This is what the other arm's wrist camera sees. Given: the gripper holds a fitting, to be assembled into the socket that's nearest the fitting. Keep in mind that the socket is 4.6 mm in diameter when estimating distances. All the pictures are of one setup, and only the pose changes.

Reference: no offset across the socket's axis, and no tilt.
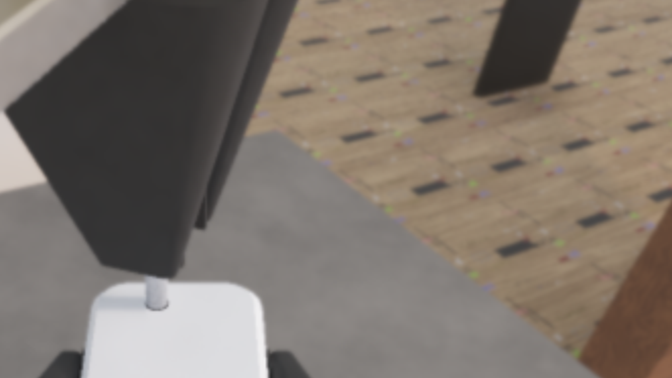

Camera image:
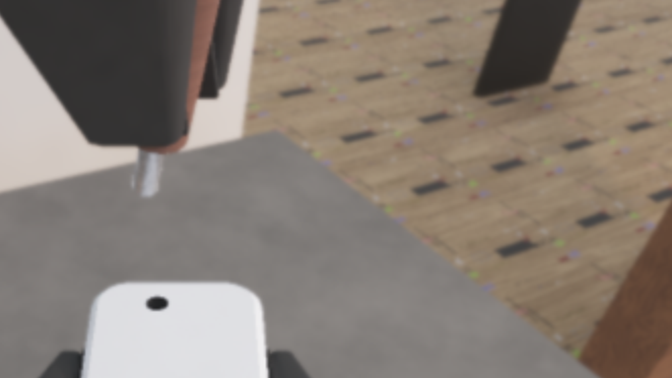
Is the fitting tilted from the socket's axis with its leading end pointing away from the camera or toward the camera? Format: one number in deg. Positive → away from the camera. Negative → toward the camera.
+9

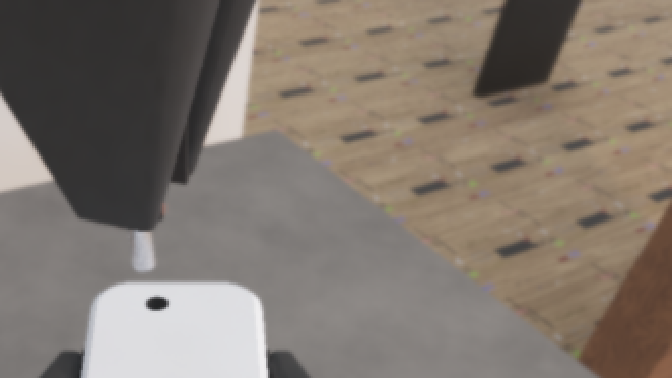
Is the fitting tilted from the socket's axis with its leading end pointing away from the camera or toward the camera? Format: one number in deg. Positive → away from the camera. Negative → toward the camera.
-4

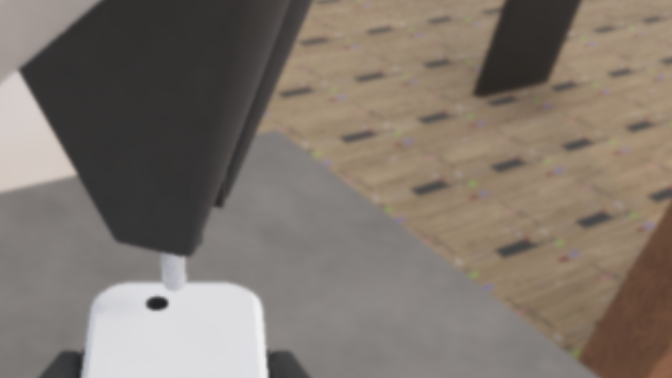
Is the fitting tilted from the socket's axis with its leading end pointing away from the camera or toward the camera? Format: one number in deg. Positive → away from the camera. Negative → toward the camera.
-1

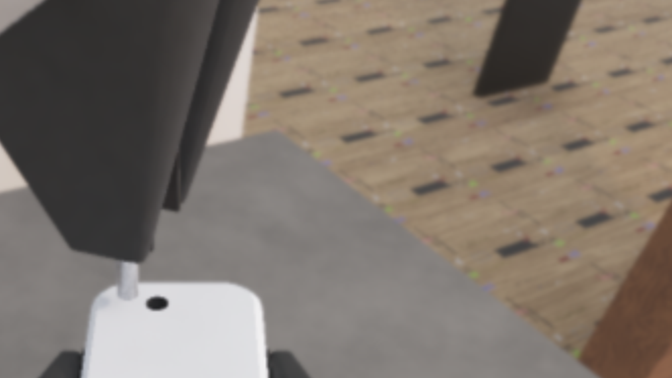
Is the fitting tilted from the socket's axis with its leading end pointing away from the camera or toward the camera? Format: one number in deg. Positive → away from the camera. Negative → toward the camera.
-5

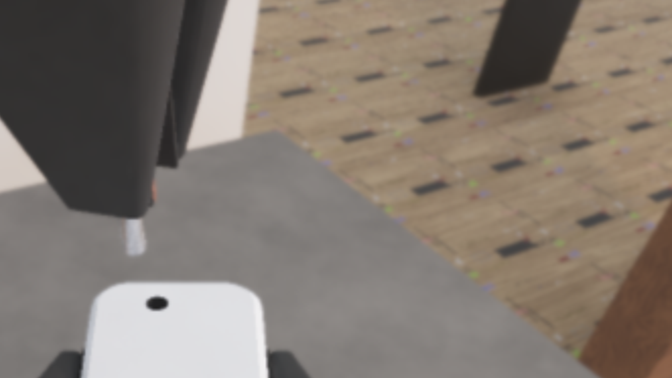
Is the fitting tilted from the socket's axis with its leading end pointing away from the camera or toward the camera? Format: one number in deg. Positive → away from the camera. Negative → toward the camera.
+2
